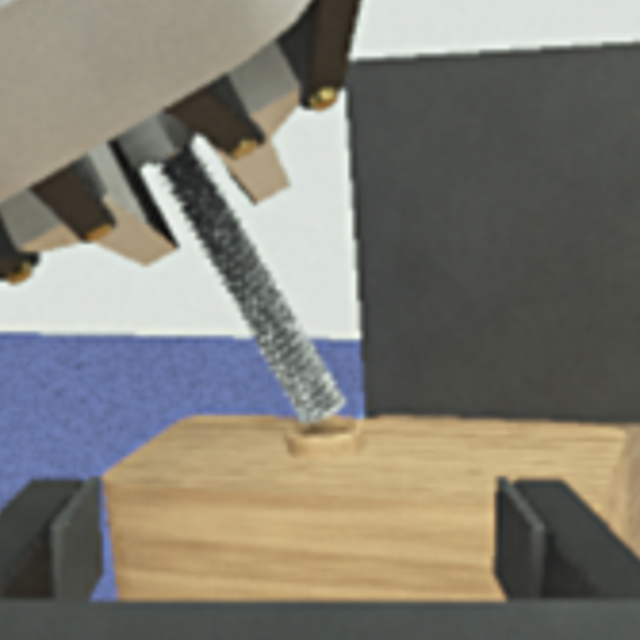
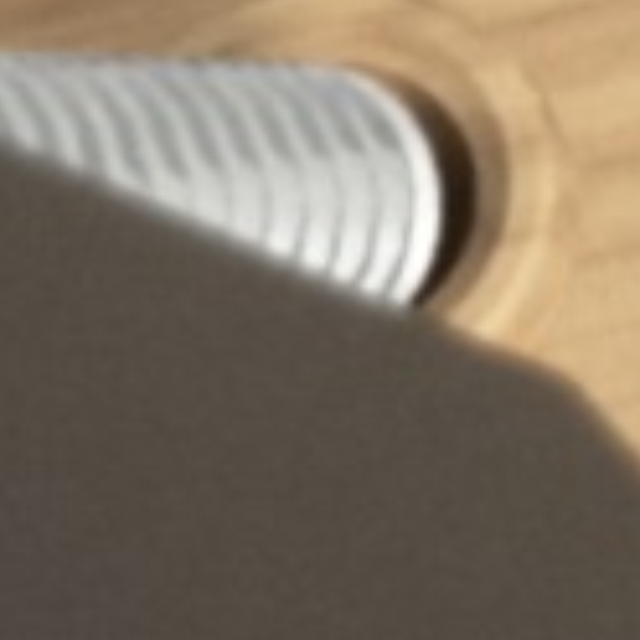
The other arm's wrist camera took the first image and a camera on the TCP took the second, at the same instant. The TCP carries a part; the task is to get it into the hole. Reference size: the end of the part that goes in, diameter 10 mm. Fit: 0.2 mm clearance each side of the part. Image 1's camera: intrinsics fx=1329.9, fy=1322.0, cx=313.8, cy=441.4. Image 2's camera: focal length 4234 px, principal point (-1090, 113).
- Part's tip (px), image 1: (324, 412)
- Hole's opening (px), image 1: (324, 426)
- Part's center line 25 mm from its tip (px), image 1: (261, 304)
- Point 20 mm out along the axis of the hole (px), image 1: (317, 329)
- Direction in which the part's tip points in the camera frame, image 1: [0.48, 0.83, 0.28]
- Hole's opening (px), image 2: (316, 190)
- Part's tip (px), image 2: (320, 204)
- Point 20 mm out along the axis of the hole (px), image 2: (147, 22)
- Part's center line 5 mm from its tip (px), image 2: (229, 204)
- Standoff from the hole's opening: 3.6 mm
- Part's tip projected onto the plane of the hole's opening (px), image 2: (347, 231)
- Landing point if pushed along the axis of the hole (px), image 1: (325, 429)
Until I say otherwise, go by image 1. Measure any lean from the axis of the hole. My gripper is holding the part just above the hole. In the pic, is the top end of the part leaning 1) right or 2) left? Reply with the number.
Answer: 2
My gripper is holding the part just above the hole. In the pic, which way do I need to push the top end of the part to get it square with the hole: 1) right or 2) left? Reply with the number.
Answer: 1
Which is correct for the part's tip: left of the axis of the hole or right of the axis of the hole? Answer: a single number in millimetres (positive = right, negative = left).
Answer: 0.1
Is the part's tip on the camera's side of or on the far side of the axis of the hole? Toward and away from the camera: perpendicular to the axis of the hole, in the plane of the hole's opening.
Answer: Camera's side
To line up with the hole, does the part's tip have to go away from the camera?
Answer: Yes
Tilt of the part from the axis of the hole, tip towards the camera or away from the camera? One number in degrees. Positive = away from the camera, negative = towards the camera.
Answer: 0
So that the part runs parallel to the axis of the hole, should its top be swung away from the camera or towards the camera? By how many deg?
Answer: 0°
